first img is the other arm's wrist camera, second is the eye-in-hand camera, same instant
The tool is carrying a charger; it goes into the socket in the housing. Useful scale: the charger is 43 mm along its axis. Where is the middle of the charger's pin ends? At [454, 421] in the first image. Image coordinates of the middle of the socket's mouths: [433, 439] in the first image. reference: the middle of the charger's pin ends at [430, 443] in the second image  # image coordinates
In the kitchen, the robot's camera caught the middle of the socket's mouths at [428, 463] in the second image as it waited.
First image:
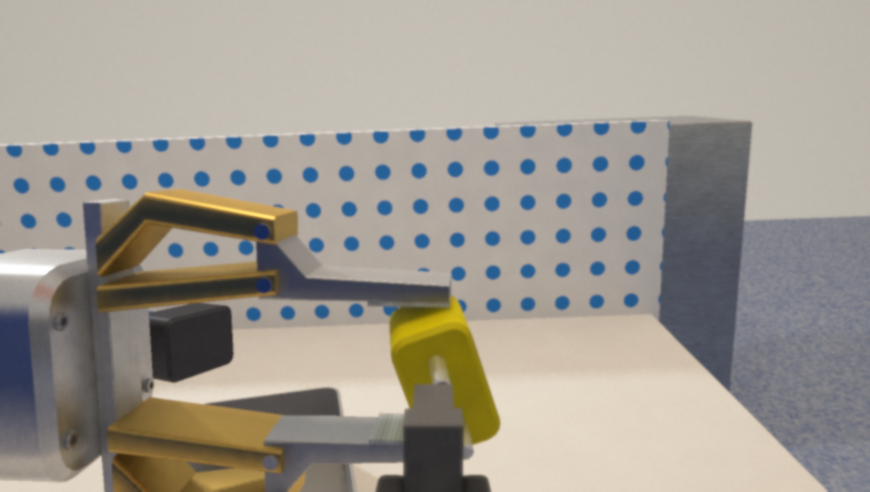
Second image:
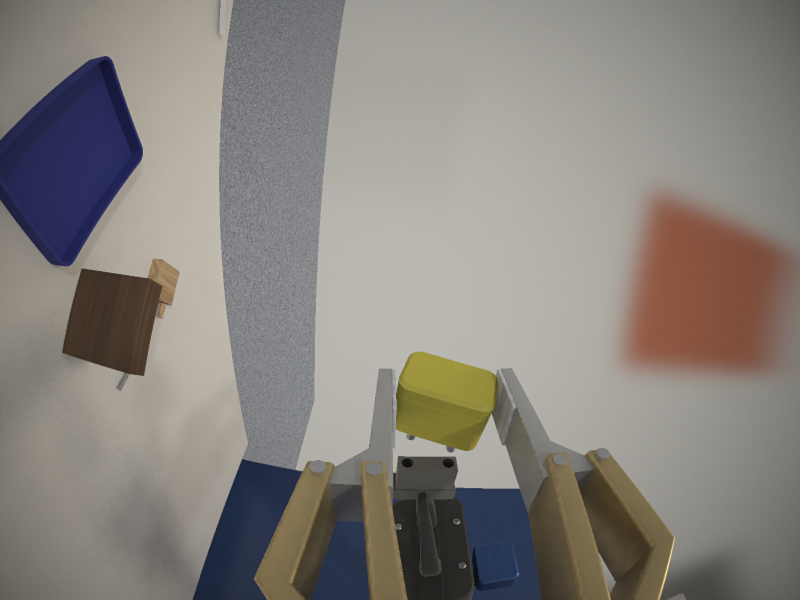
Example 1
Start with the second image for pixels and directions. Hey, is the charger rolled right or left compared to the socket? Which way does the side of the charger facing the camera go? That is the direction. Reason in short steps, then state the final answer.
Across its tip, its midline runs from [406, 435] to [454, 450]
Matched to the socket, that would run from [405, 442] to [455, 444]
So it's rolled about 18° left
Answer: left

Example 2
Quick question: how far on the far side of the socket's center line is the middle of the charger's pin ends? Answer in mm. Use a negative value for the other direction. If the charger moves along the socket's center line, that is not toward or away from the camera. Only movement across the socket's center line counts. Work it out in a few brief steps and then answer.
The second image: tip at [430, 443], socket at [428, 463]
The first image: tip at [454, 421], socket at [433, 439]
Let g be the gap along the axis, d the offset away from the second image's camera, and s the offset to the right in the second image
s ≈ -0.8 mm
In the second image it looks 9.3 mm out along the axis: 0.61 g + 0.79 d = 9.3
In the first image it looks 5.1 mm across the axis (right is positive): 0.97 d - 0.23 s = 5.1
Solving: g = 8.7 mm, d = 5.1 mm
Answer: 5.1

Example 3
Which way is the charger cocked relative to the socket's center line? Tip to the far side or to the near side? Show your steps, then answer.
Tip at [430, 443]
30 mm back along its center line: [444, 400]
If it were straight, that would be at [439, 396]
The difference has a component of 3.6 px to the near side
At about 1.67 px/mm, that's 3.6 / 1.67 = 2.2 mm
Its back end leans asin(2.2 / 30) = 4° that way, so its tip points to the far side
Answer: far side

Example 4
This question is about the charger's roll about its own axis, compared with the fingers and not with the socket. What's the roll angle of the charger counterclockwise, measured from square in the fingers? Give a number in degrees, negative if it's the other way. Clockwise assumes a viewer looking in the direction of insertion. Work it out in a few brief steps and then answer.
Across its tip, its midline runs from [406, 435] to [454, 450]
Square in the fingers, that would run from [405, 442] to [455, 443]
So it's rolled about 19° clockwise
Answer: -19
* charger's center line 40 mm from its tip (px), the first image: [438, 356]
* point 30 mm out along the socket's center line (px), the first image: [433, 387]
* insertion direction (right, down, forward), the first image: [0.00, 0.17, -0.99]
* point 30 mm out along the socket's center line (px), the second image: [436, 419]
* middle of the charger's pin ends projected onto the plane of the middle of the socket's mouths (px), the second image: [428, 454]
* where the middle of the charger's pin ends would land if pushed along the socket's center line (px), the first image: [455, 437]

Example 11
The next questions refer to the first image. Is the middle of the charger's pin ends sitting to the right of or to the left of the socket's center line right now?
right

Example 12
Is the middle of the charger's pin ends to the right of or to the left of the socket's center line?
right
